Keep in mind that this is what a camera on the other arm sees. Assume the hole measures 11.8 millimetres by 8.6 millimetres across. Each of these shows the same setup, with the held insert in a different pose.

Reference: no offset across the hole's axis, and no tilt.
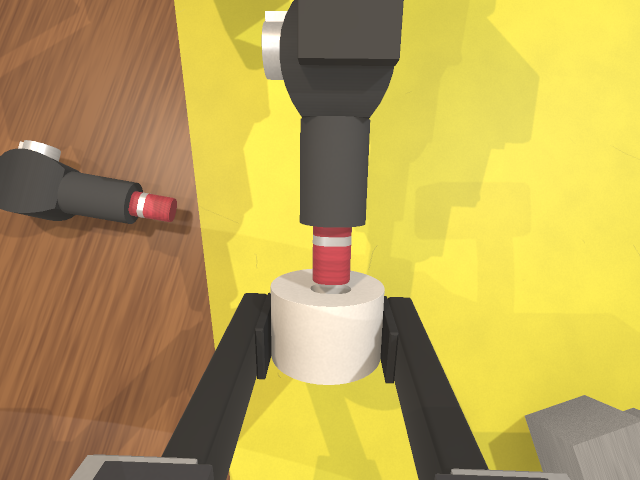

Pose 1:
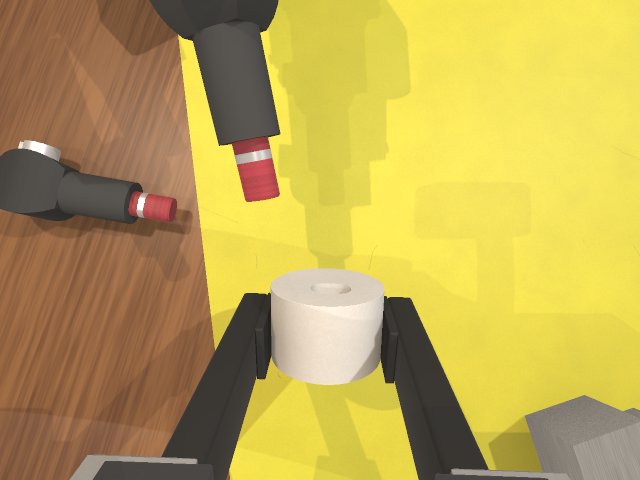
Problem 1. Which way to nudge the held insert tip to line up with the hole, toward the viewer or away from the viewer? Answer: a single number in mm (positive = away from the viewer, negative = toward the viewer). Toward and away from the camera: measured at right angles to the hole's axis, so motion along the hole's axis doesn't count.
-9

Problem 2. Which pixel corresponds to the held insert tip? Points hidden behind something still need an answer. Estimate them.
(262, 198)

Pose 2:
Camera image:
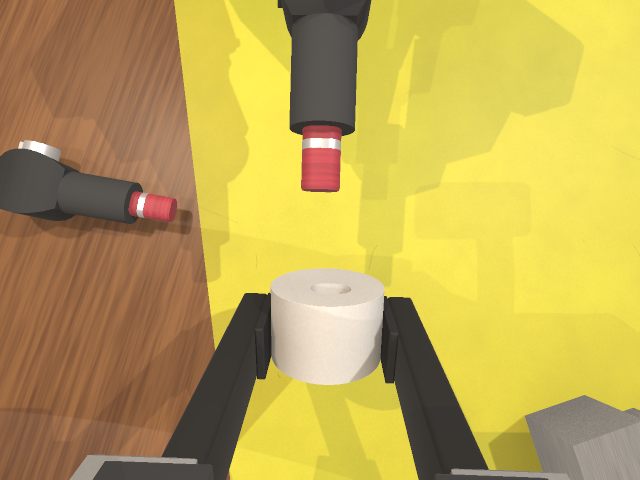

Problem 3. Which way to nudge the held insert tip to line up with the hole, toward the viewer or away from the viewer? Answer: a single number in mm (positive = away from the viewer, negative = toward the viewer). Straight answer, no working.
-2

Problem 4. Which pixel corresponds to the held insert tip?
(320, 190)

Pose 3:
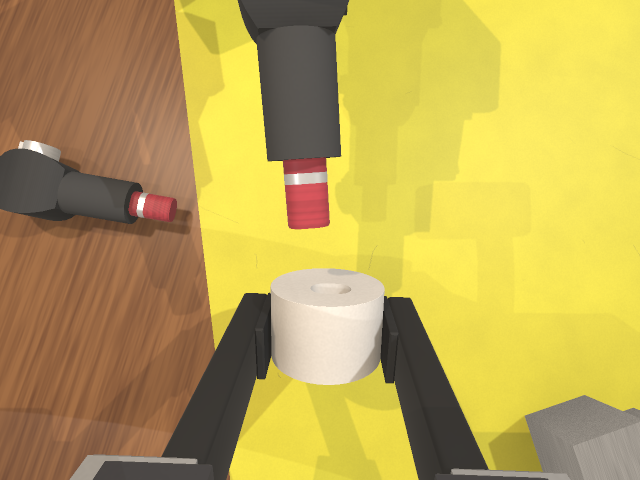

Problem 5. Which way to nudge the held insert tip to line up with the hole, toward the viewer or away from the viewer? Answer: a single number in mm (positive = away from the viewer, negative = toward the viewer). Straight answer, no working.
7

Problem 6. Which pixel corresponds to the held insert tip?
(309, 226)

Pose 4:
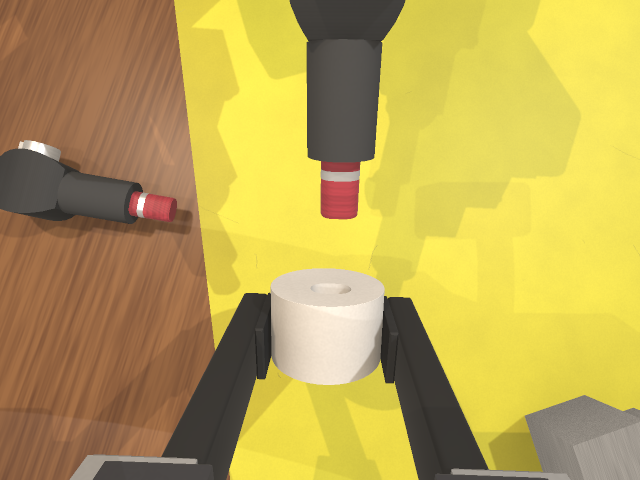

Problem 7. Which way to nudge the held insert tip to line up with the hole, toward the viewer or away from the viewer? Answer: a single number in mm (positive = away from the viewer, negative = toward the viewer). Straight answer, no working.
-6

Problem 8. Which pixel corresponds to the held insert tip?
(339, 214)
